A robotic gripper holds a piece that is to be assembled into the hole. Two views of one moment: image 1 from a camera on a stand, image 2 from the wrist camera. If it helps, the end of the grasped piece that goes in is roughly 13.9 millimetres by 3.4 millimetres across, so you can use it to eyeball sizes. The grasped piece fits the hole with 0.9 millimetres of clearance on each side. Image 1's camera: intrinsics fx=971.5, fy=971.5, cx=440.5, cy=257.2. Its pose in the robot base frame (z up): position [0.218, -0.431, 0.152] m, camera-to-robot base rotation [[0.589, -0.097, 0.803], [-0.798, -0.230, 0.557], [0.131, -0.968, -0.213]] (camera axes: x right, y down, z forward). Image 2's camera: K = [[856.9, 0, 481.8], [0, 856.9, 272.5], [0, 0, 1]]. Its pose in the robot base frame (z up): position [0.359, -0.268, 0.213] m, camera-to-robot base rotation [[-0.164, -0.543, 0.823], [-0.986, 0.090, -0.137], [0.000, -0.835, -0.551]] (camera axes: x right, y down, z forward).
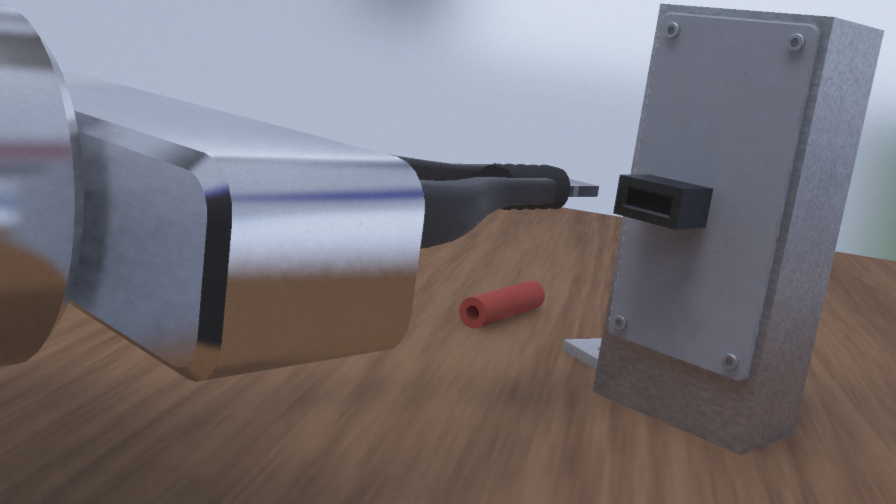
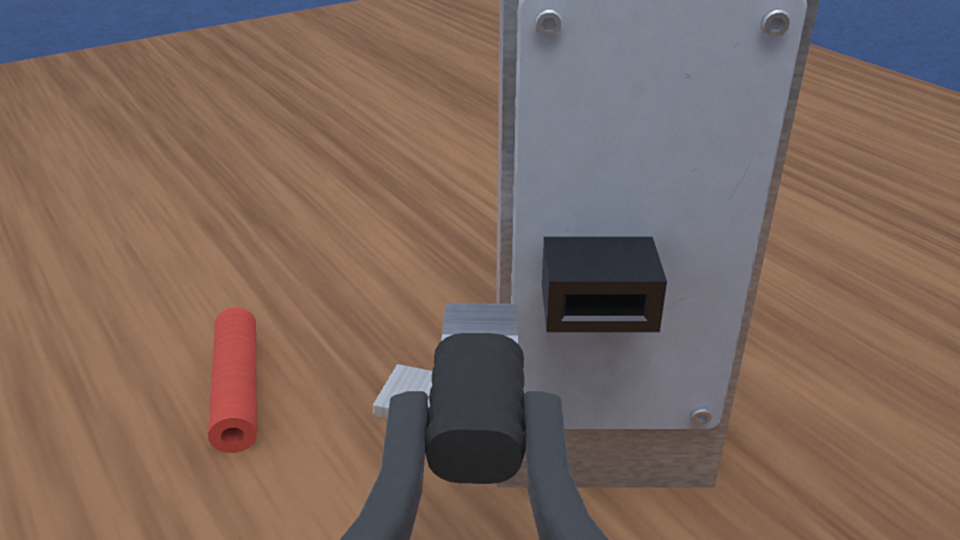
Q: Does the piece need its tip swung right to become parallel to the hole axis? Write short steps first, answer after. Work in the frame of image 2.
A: Tip at (481, 310)
30 mm back along its center line: (476, 414)
If it were straight, that would be at (481, 415)
The difference has a component of 5.0 px left
At about 5.98 px/mm, that's 5.0 / 5.98 = 0.8 mm
Its rear end leans asin(0.8 / 30) = 2° that way, so its tip points right
So: no
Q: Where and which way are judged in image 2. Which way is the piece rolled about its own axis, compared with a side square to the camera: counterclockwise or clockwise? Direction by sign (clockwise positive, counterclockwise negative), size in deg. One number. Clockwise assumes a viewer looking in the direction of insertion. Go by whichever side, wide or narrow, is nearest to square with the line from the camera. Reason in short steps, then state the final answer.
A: Across its tip, its midline runs from (447, 309) to (515, 310)
Square to the camera, that would run from (447, 308) to (515, 311)
So it's rolled about 2° counterclockwise
So: -2
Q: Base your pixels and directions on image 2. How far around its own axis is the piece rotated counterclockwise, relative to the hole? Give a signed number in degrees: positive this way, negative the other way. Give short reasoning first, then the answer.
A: Across its tip, its midline runs from (447, 309) to (515, 310)
Matched to the hole, that would run from (447, 309) to (515, 310)
So it's rolled about 0°
So: 0
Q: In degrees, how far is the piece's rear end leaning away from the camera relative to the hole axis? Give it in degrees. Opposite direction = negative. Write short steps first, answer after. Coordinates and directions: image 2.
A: If it were straight, the piece would be seen about 36° from end-on
It's seen about 36° from end-on
Its rear end leans 36 - 36 = 0°
So: 0
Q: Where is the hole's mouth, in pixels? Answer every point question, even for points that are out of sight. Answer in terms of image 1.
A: (647, 201)
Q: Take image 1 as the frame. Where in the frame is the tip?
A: (582, 187)
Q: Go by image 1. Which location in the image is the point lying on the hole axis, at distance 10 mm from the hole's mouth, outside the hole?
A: (627, 202)
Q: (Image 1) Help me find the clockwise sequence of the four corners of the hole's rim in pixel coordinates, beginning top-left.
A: (627, 188), (670, 198), (667, 215), (624, 204)
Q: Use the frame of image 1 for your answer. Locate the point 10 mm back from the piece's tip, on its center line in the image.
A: (561, 186)
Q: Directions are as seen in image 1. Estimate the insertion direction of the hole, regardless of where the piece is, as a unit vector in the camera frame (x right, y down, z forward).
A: [0.71, -0.06, 0.70]
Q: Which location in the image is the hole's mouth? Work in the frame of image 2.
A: (605, 307)
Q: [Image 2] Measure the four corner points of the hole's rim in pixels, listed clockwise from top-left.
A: (566, 296), (646, 296), (644, 318), (565, 318)
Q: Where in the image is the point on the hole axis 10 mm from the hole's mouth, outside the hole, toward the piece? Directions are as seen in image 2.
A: (612, 338)
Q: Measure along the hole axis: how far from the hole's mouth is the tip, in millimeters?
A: 0.3 mm
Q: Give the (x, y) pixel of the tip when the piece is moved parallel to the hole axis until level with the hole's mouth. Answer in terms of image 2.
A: (481, 309)
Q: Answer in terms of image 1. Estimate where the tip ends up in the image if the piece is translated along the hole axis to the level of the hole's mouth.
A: (582, 187)
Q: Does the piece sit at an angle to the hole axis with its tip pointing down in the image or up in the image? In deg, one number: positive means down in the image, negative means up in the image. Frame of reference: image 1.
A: +1
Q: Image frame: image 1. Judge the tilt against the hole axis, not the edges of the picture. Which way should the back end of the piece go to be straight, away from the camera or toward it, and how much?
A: Toward the camera, 2 degrees.
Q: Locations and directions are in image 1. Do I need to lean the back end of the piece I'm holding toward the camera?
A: Yes.
